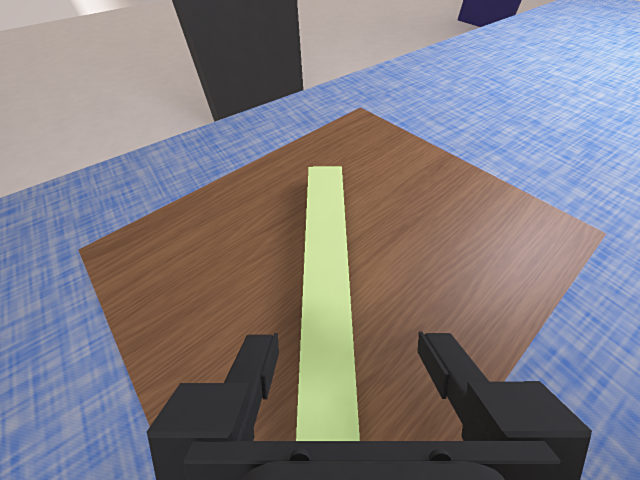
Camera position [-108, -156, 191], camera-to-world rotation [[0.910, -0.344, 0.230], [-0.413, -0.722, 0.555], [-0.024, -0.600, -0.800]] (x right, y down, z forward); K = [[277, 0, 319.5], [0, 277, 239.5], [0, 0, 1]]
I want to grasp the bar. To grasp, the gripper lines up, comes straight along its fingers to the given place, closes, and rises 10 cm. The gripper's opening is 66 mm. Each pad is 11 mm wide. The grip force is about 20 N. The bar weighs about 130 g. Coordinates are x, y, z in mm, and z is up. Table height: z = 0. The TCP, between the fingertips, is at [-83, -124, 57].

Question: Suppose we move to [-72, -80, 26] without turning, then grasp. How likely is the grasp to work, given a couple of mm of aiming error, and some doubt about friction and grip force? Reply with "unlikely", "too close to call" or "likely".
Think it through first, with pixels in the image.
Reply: Open fingertips: [278, 287] and [378, 286]
Their height above the table: 26 mm
Way in: clear.
Between the pads: nothing. They close 3 mm to the side of it.
Answer: unlikely
